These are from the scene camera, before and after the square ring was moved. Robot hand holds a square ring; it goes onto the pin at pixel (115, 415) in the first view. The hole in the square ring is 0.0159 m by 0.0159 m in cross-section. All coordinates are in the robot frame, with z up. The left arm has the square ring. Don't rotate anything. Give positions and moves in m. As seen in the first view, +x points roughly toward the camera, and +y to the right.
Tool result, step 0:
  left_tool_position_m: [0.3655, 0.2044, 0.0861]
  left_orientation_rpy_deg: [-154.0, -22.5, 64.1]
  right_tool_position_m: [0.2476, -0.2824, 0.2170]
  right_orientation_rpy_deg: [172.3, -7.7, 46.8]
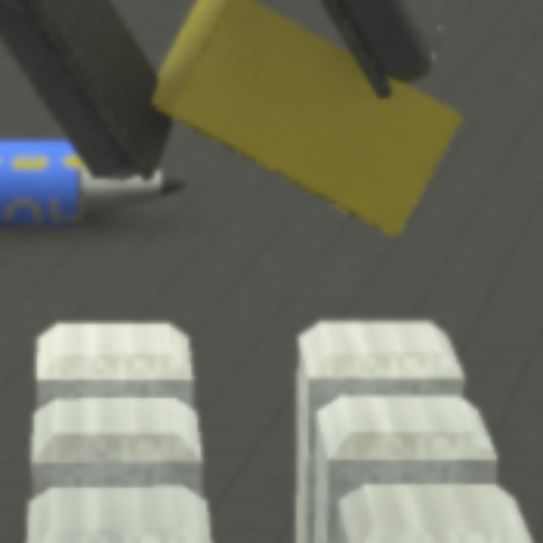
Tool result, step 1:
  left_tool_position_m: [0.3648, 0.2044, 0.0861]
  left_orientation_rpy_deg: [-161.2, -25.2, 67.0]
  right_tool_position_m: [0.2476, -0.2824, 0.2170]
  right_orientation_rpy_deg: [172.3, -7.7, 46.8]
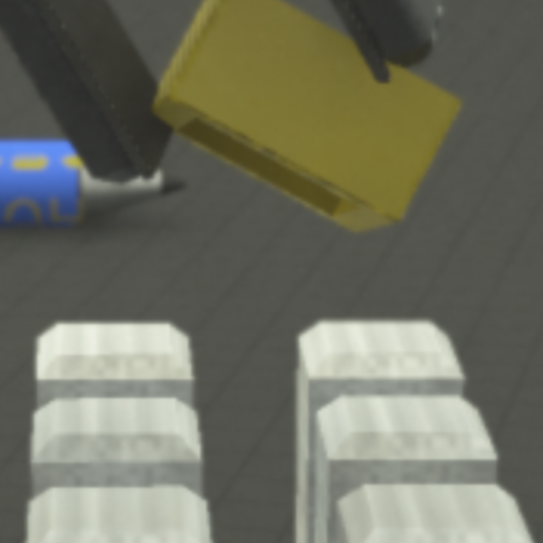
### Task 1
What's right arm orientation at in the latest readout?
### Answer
[172.3, -7.7, 46.8]
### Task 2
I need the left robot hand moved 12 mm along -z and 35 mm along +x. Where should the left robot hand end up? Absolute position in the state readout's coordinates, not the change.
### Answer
[0.3998, 0.2044, 0.0741]
